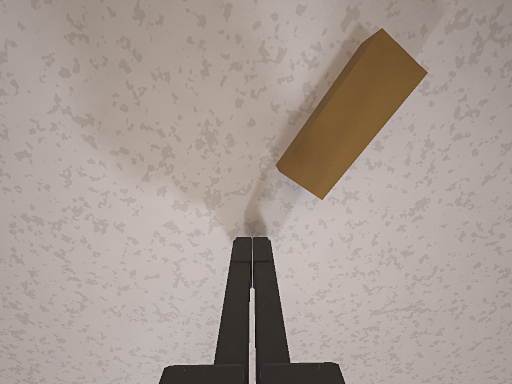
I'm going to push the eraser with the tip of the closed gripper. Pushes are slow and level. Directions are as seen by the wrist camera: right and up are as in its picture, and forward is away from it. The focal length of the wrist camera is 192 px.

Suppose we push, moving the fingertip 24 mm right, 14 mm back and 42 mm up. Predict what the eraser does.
It slides along with almost no turn.

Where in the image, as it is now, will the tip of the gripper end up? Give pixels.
[304, 168]
